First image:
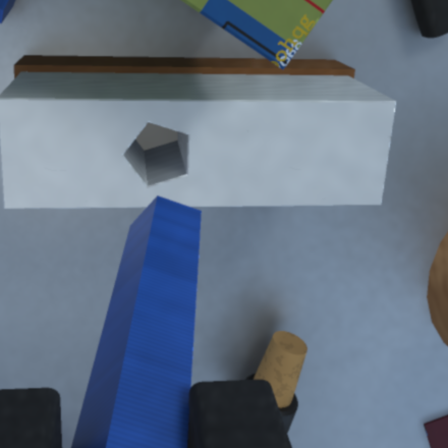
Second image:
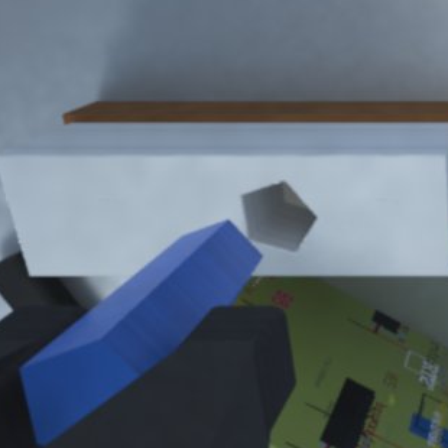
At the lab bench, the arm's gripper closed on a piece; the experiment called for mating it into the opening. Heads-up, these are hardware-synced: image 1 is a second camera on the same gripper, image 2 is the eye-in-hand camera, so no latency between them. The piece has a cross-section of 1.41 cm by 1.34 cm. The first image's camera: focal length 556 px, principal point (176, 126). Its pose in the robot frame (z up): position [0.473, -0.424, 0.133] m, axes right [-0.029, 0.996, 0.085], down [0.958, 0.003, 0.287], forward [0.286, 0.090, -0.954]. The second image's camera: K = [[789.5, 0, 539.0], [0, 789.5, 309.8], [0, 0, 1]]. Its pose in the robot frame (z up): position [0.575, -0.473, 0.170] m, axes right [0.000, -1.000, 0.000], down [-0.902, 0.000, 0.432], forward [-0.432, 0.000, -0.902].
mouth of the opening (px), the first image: (158, 155)
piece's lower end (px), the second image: (220, 257)
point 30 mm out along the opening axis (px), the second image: (228, 271)
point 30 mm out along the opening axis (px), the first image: (167, 207)
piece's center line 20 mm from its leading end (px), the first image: (157, 300)
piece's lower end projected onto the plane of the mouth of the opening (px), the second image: (274, 203)
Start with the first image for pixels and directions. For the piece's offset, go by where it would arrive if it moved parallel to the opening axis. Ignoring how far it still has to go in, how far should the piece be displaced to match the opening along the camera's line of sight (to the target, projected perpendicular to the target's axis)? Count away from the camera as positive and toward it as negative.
-3 mm
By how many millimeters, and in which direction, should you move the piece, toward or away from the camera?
3 mm toward the camera
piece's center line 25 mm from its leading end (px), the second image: (183, 298)
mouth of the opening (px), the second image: (277, 218)
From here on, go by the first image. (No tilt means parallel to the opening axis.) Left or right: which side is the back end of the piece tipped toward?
Left
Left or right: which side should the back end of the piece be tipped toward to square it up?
Right
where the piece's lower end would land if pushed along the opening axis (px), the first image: (159, 168)
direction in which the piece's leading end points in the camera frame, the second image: [-0.15, -0.31, 0.94]
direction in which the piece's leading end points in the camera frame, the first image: [0.07, -0.40, 0.91]
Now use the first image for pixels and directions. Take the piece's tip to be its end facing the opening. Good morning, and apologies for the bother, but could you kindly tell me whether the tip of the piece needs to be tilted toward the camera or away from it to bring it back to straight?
Away
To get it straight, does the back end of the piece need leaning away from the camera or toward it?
Toward the camera
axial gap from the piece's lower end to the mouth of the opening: 32 mm
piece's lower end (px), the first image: (168, 228)
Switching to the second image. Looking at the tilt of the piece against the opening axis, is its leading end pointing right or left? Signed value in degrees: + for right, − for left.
-9
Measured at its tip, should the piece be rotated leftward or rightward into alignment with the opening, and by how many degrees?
Rightward, 9°
